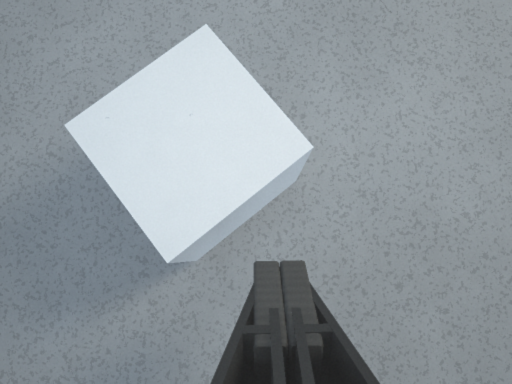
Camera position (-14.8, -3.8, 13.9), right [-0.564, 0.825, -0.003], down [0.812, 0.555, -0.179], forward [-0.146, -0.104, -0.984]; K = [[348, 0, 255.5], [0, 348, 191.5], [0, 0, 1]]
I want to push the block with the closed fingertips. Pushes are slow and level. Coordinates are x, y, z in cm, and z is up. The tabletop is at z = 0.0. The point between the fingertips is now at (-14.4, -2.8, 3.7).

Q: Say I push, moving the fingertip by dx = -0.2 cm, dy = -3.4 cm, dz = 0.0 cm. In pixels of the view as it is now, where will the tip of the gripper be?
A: (188, 214)

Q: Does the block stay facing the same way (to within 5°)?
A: No
